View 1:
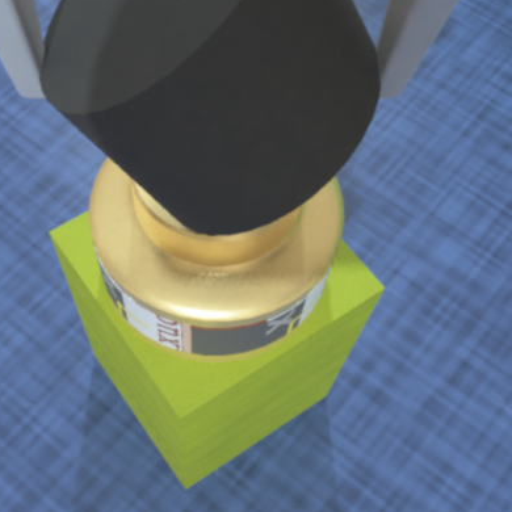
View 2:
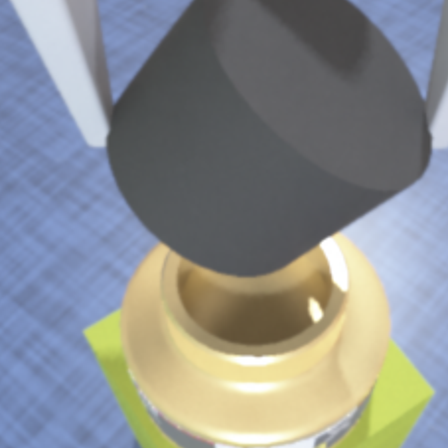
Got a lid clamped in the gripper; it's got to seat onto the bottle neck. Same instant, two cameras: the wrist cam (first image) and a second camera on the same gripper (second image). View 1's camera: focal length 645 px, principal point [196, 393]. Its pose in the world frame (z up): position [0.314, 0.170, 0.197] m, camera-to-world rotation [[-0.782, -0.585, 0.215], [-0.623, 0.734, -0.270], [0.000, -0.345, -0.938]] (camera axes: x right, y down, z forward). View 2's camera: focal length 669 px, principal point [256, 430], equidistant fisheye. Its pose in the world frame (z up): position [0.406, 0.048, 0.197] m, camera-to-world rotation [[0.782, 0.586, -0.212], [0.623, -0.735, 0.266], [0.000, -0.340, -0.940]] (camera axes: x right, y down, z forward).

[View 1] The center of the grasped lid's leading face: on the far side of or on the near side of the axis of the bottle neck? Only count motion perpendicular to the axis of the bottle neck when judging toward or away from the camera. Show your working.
View 1: lower end at [261, 127], bottle neck at [218, 163]
View 2: lower end at [217, 168], bottle neck at [254, 275]
Let g be the gap along the axis, d the offset away from view 1's camera, and s the offset to the right in view 1
s ≈ 7.0 mm
In view 1 it looks 5.8 mm out along the axis: 0.64 g + 0.77 d - 0.03 s = 5.8
In view 2 it looks 18.1 mm out along the axis: 0.55 g - 0.83 d + 0.08 s = 18.1
Solving: g = 19.4 mm, d = -8.3 mm
So: near side
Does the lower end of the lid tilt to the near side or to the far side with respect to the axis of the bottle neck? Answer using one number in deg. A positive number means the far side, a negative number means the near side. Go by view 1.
-1
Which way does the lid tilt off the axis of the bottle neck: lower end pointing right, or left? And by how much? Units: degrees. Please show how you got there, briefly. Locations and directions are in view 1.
Lower end at [261, 127]
20 mm back along its center line: [190, 33]
If it were straight, that would be at [275, 16]
The difference has a component of 84.0 px left
At about 7.36 px/mm, that's 84.0 / 7.36 = 11.4 mm
Its top leans asin(11.4 / 20) = 35° that way, so its lower end points right
So: right, 35°
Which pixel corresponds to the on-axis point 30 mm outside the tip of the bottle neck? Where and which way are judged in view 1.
[224, 28]
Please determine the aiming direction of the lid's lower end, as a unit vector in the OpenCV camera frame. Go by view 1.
[0.57, 0.34, 0.75]
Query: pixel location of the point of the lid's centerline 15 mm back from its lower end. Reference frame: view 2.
[270, 118]
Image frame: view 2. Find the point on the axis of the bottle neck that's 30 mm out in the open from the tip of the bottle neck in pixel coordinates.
[254, 164]
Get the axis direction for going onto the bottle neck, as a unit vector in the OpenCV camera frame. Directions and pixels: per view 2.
[0.00, 0.34, 0.94]
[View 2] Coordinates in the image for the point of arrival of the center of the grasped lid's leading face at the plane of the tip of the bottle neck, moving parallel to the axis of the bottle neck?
[222, 236]
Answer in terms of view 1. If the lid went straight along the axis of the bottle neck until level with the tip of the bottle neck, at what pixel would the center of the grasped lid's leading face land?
[251, 201]
